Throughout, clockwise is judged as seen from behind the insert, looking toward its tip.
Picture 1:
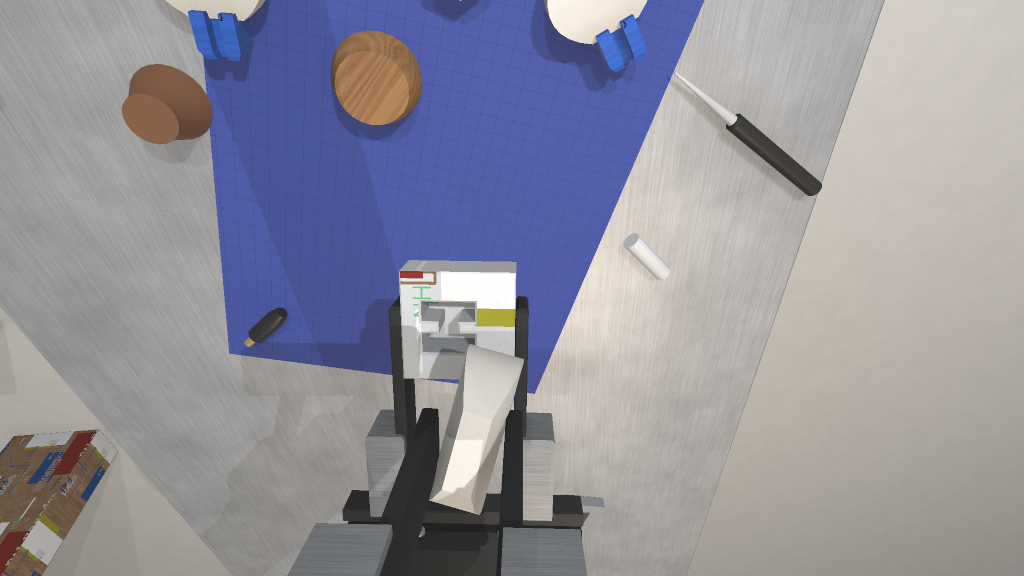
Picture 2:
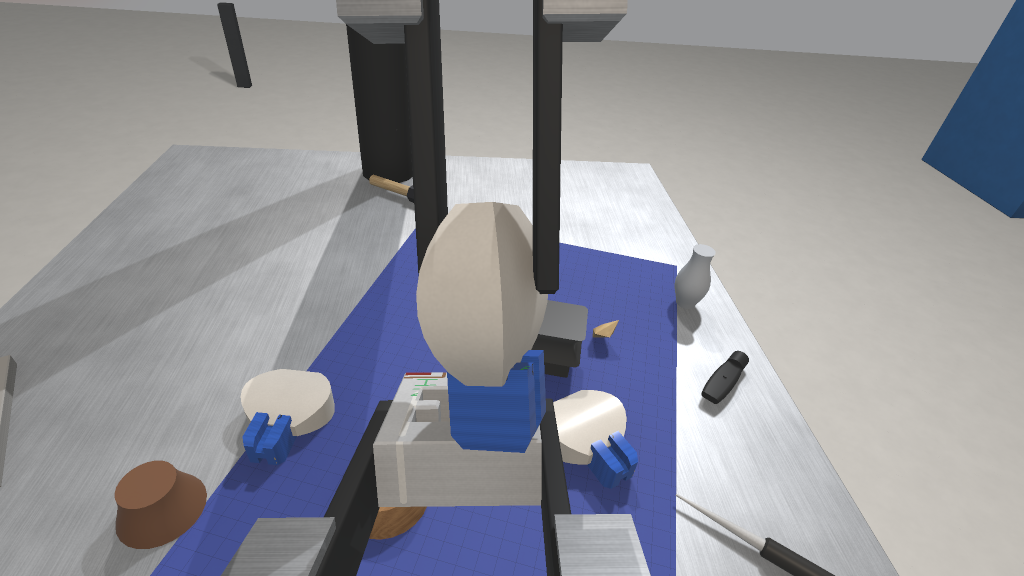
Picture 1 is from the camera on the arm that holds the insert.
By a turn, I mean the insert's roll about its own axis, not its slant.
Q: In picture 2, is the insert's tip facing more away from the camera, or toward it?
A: Away
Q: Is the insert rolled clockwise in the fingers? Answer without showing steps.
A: Yes
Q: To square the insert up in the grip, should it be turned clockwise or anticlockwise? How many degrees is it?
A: 14° anticlockwise
